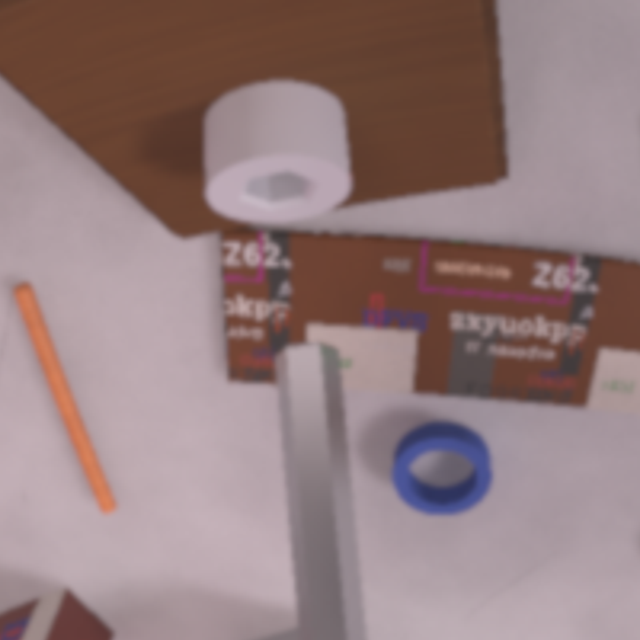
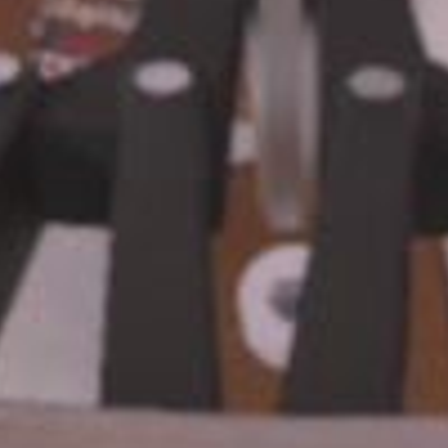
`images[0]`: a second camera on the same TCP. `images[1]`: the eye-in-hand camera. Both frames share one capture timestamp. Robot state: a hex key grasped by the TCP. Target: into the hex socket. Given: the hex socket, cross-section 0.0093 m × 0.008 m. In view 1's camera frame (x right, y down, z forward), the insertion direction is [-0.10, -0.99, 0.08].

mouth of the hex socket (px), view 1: [278, 191]
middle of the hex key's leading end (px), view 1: [306, 350]
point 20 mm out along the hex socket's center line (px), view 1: [288, 335]
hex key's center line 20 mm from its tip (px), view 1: [320, 502]
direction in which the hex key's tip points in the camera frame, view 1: [-0.10, -0.99, 0.08]
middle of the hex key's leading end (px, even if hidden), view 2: [287, 207]
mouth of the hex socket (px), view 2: [296, 296]
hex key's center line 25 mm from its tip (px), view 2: [284, 125]
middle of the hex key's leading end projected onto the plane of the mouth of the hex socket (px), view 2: [289, 260]
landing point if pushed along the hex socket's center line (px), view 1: [296, 211]
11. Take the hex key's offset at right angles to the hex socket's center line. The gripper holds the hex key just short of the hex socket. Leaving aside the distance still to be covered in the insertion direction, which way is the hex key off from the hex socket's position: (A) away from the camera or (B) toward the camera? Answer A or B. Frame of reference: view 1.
A
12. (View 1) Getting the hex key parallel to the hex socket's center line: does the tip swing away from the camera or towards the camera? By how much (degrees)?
0.0°
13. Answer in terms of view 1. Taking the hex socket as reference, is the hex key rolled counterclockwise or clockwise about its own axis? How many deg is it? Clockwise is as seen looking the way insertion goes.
7.1° clockwise
